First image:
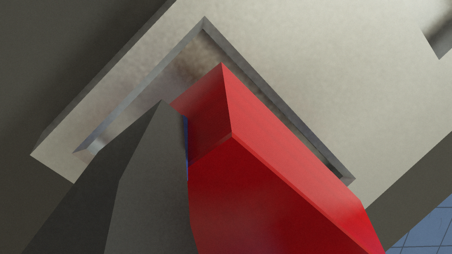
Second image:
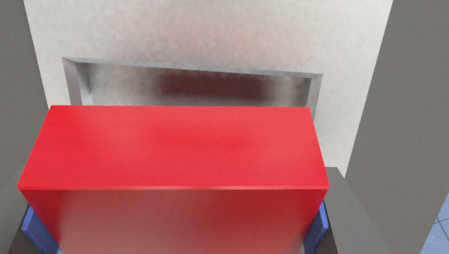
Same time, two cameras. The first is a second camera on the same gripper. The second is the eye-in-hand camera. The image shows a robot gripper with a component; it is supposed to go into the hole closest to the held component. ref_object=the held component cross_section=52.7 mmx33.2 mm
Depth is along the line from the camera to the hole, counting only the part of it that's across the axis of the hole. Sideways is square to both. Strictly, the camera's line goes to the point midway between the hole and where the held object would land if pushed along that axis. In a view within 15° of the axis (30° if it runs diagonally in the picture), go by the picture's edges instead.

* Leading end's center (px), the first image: x=241, y=180
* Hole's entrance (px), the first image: x=230, y=167
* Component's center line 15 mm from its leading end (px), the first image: x=250, y=236
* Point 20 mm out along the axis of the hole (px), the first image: x=255, y=214
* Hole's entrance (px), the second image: x=190, y=140
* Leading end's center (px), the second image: x=185, y=154
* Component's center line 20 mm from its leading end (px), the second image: x=181, y=232
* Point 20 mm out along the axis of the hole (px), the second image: x=176, y=190
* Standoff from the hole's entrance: 7.7 mm
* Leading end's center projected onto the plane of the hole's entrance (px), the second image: x=190, y=137
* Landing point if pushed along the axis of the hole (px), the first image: x=233, y=165
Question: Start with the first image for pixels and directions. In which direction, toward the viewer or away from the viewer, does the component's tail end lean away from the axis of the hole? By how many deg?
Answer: Away, 11°
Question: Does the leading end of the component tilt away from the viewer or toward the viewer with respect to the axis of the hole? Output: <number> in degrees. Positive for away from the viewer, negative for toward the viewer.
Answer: -11
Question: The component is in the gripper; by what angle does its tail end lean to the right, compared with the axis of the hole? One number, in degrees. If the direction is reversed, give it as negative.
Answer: -15
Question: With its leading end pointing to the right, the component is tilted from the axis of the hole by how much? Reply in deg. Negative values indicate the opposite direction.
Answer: 15
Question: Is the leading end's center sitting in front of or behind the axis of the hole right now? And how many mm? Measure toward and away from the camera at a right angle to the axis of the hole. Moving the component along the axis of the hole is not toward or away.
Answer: In front, 0.3 mm
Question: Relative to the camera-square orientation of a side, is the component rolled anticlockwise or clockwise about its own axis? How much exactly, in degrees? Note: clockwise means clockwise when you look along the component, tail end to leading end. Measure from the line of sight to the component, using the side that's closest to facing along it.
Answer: Anticlockwise, 33°
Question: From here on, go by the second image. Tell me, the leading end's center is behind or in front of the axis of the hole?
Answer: In front
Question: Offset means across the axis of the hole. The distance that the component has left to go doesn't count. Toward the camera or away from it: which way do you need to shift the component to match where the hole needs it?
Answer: Away
